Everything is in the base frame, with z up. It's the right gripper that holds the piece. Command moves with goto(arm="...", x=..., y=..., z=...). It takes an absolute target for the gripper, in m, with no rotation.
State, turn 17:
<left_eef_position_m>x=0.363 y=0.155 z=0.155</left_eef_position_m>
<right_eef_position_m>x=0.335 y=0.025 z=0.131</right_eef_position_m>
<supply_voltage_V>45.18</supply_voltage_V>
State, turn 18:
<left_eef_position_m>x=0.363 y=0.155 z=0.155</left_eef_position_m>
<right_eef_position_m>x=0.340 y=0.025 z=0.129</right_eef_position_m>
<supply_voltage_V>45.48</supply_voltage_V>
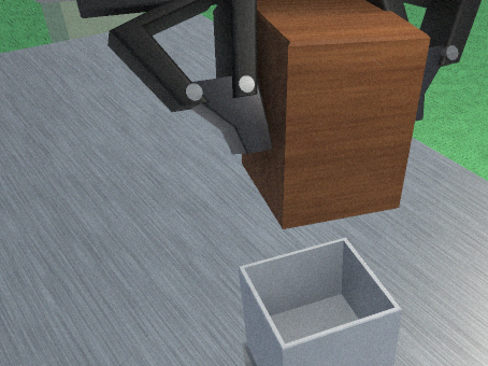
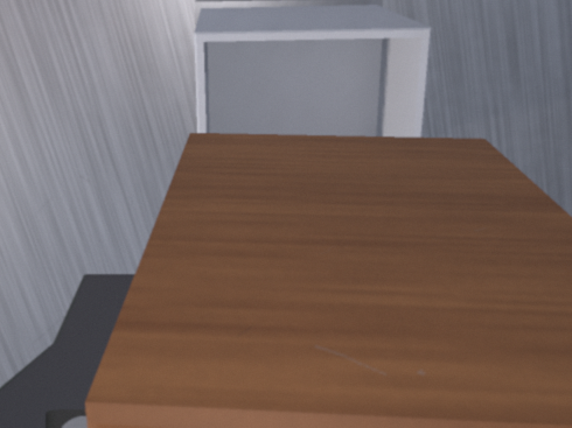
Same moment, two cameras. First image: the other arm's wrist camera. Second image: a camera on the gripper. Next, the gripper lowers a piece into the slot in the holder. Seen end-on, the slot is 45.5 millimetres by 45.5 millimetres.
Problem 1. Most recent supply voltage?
45.48 V
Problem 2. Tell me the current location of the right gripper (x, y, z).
x=0.340 y=0.025 z=0.129
